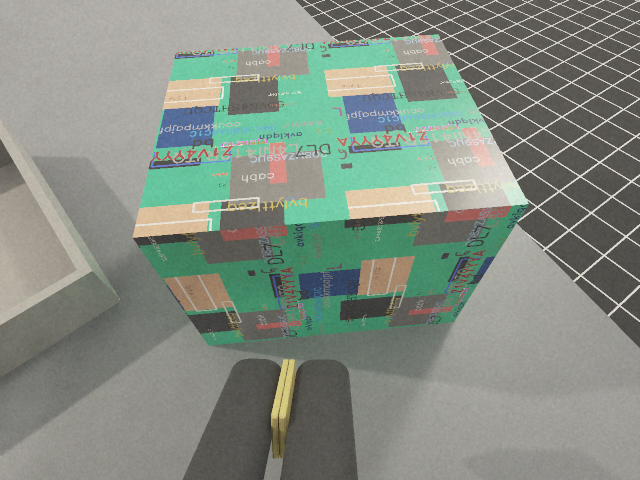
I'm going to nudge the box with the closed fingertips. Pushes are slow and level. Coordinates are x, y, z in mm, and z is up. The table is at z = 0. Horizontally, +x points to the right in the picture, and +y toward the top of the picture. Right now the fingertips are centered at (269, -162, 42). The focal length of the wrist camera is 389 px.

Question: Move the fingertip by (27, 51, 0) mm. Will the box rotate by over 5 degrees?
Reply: Yes
